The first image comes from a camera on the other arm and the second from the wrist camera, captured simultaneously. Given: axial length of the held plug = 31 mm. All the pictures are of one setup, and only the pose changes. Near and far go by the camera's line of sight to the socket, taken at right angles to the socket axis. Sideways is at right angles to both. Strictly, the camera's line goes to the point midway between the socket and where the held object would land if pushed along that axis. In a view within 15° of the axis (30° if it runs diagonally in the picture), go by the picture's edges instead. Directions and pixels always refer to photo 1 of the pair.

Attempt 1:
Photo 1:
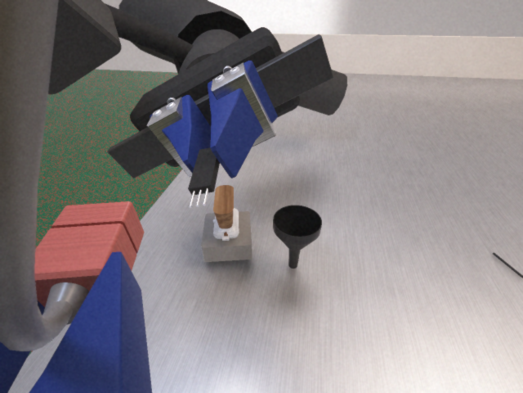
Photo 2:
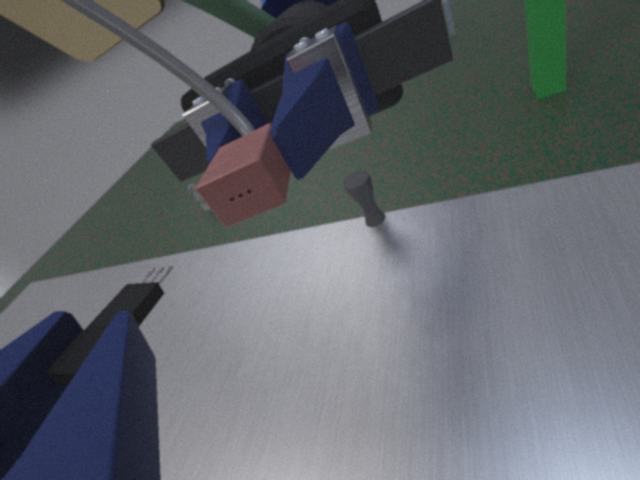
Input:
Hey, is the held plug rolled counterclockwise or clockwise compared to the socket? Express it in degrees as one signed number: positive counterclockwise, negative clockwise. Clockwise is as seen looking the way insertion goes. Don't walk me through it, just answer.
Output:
-13.0
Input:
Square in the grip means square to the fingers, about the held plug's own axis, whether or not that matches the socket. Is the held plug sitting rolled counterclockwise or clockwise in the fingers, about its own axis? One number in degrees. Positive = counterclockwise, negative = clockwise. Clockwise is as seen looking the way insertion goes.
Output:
+11.4
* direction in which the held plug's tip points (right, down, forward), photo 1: [-0.02, 0.72, -0.69]

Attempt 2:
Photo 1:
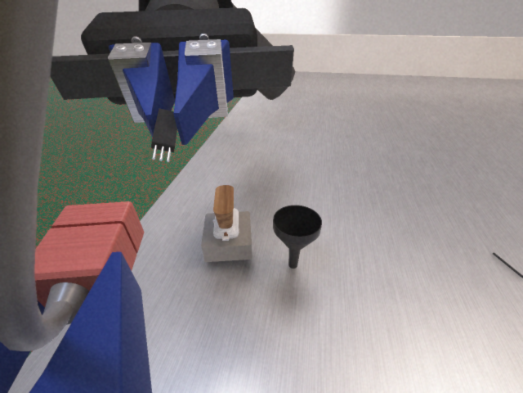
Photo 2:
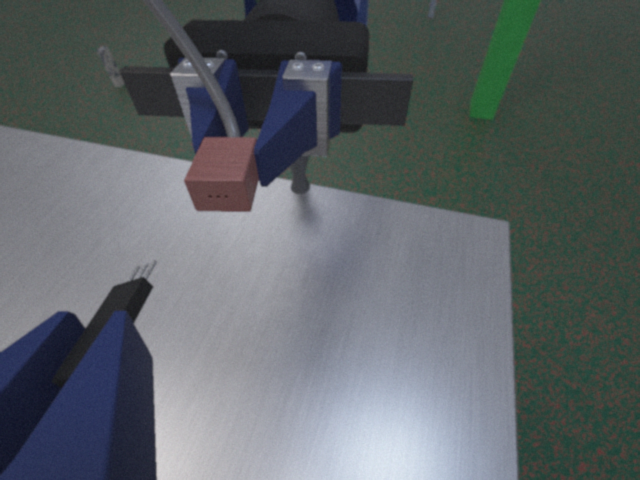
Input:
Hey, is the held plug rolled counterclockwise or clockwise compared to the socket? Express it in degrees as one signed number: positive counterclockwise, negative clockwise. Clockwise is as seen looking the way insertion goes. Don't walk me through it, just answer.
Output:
+20.0
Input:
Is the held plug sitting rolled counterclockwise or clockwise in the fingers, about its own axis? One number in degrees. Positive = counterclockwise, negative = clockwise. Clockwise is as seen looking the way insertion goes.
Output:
+20.0
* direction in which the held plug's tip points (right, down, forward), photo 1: [0.12, 0.75, -0.65]

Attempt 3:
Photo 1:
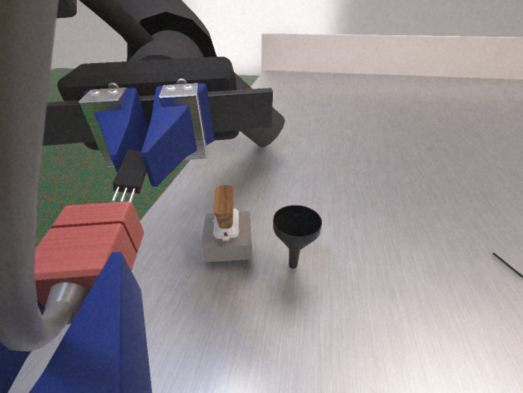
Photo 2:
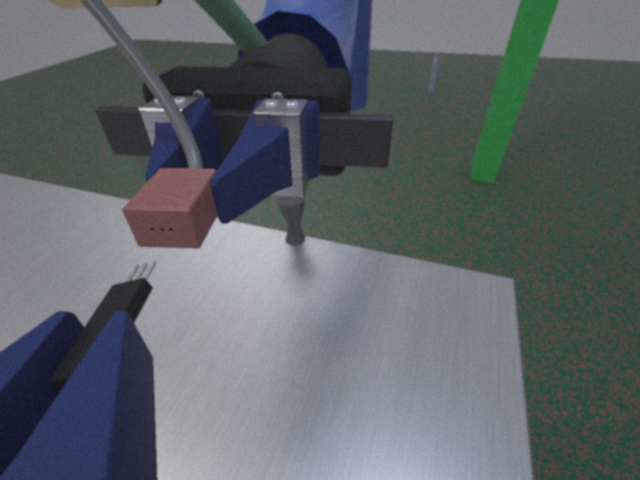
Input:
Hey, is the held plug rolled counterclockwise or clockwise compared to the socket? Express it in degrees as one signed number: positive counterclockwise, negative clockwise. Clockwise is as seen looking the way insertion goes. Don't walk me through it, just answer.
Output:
+16.1
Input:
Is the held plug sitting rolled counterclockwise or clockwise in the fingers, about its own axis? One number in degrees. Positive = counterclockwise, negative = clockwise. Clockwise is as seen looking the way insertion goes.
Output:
+16.1
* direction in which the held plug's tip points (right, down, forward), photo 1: [0.15, 0.62, -0.77]

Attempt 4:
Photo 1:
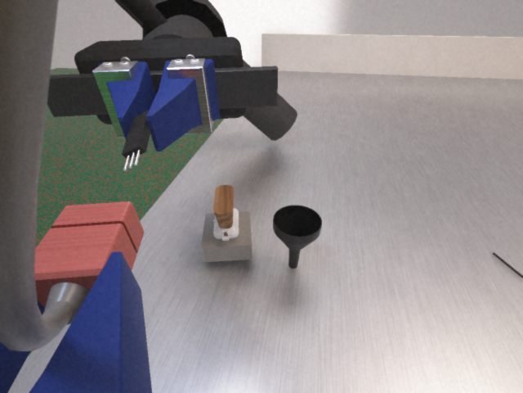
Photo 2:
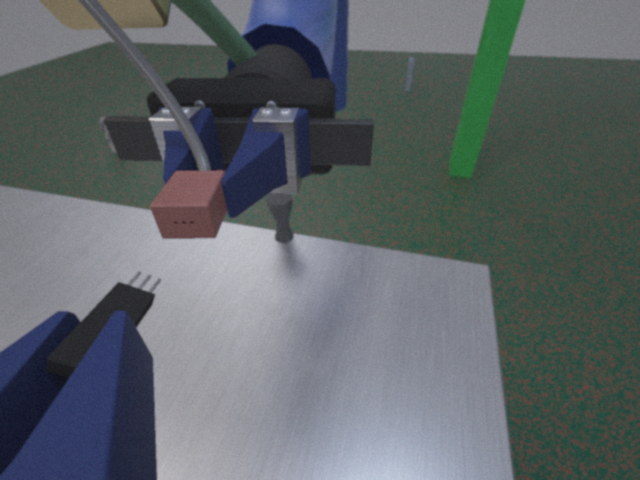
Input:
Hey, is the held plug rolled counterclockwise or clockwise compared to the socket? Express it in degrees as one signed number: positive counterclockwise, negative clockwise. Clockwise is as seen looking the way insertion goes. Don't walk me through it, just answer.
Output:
-25.3
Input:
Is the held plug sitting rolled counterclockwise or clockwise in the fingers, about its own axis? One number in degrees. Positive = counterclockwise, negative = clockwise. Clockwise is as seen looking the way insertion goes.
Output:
-25.2
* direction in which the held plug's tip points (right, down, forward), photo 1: [0.11, 0.78, -0.62]

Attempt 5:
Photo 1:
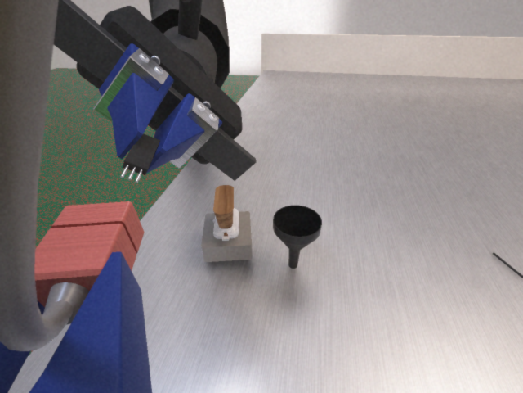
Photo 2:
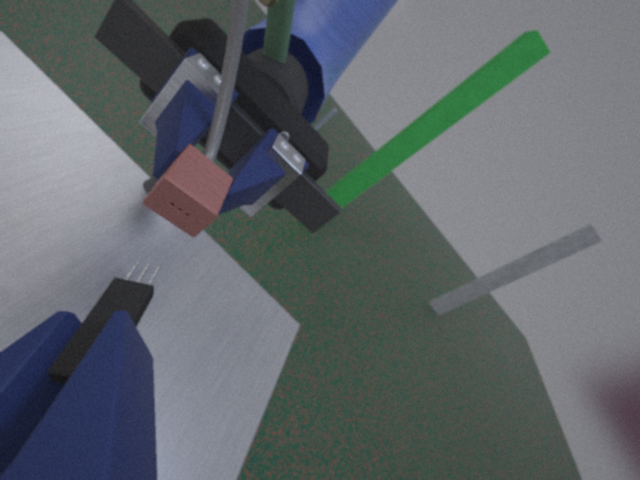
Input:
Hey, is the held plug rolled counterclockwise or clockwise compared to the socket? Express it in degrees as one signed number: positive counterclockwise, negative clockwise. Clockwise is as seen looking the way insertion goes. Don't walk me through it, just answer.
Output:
+29.0
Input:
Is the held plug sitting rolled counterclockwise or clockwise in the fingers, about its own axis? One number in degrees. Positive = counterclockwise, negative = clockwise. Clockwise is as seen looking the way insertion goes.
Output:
-18.5
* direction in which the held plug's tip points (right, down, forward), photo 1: [0.07, 0.63, -0.77]

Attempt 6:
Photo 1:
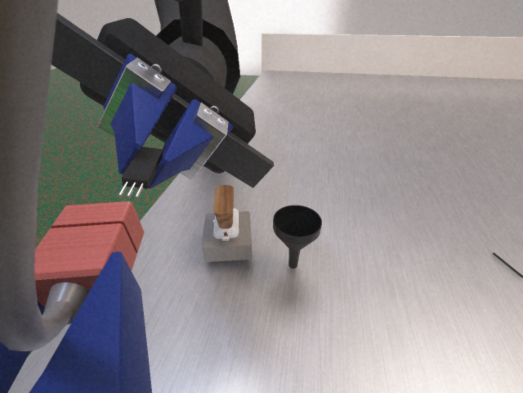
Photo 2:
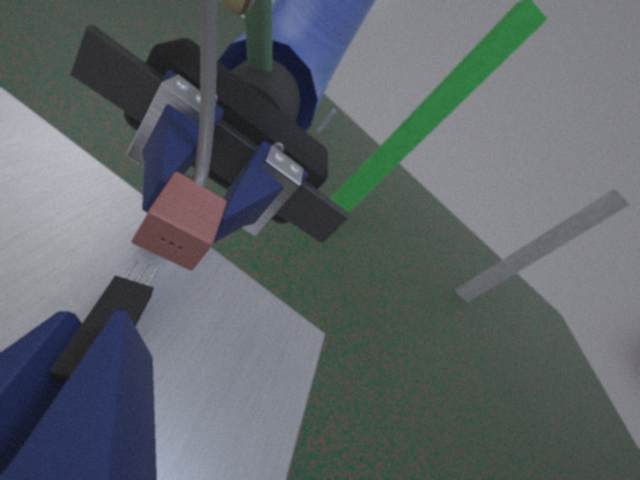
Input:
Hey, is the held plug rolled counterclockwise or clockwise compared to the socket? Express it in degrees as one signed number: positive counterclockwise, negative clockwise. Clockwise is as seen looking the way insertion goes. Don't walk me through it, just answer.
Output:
+11.6
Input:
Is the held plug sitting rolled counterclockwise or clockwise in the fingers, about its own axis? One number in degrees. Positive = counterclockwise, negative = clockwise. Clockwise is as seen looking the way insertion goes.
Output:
-28.2
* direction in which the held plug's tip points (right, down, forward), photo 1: [0.06, 0.60, -0.79]
